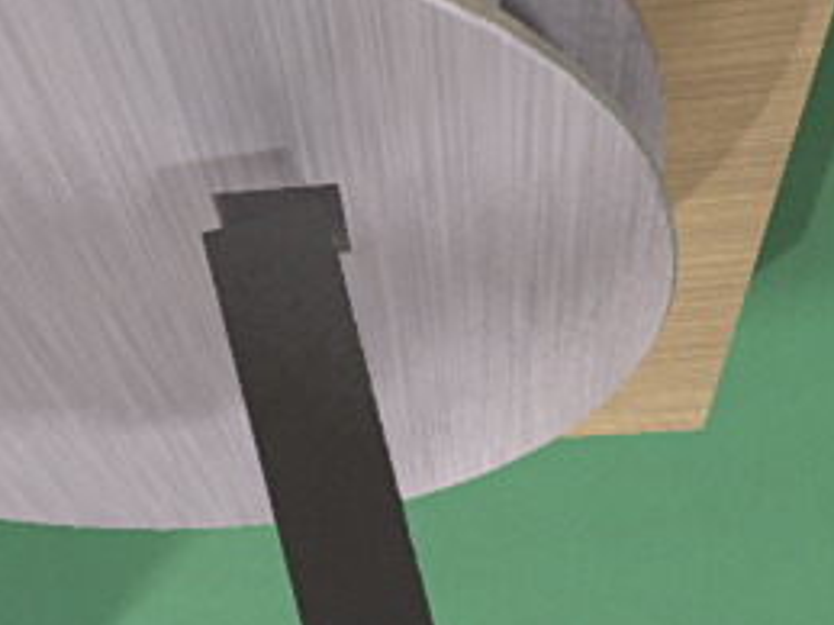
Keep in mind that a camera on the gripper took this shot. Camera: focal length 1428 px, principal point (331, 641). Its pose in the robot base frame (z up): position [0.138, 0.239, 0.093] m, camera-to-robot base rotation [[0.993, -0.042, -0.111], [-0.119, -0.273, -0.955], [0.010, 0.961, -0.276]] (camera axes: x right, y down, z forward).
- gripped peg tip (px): (269, 233)
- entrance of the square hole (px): (283, 224)
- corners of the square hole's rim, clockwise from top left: (210, 193), (338, 183), (352, 252), (233, 261)
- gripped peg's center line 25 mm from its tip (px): (355, 567)
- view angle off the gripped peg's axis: 73°
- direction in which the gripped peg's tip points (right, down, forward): [-0.25, -0.97, 0.01]
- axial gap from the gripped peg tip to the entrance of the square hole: 5.4 mm
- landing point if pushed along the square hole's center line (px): (269, 168)
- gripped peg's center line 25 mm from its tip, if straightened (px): (269, 559)

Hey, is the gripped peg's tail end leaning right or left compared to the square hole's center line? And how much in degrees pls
right, 14°

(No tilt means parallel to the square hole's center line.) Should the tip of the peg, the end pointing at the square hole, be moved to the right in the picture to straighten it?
Yes

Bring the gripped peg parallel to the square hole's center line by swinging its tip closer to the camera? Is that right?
no

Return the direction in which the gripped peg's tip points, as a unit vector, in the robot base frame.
[-0.21, 0.29, -0.94]

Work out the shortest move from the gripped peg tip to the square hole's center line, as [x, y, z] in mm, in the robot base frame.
[-0.1, -7.4, 0.0]

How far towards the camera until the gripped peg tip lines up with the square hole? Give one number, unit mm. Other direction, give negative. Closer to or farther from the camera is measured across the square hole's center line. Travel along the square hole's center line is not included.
-7.3

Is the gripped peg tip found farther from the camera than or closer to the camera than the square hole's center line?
closer

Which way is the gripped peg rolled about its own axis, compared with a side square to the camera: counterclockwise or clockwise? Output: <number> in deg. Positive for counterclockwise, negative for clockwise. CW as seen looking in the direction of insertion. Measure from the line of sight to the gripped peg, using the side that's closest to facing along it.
3

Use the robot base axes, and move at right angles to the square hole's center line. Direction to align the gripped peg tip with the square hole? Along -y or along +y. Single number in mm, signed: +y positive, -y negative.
-7.4

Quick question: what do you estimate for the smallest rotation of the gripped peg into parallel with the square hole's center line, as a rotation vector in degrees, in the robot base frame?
[-17, -12, 0]
